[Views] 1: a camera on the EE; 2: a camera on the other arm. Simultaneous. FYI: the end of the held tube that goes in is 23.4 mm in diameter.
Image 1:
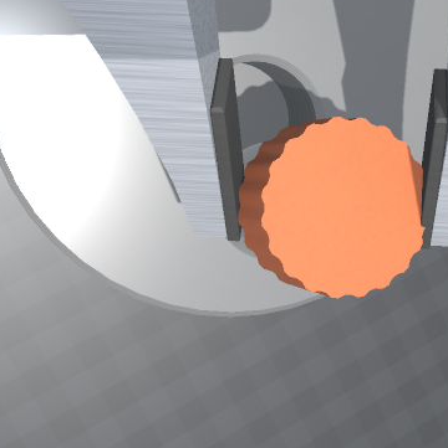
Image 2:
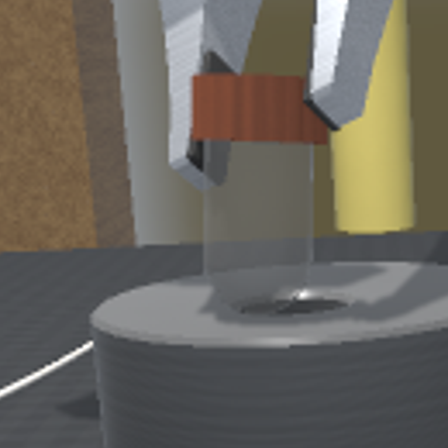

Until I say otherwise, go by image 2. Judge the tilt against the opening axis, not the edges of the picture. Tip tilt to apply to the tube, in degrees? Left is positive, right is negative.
-5.0°
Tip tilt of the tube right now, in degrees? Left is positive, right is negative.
+5.0°
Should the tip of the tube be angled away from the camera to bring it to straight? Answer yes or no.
yes
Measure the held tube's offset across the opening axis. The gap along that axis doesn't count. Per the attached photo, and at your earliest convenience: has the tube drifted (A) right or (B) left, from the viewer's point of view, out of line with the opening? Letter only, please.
B
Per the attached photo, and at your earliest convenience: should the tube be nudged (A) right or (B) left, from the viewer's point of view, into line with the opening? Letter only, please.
A
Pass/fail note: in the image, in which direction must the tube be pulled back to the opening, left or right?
Right
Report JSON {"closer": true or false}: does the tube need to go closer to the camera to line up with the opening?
{"closer": false}
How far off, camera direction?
13.0 mm too close to the camera.
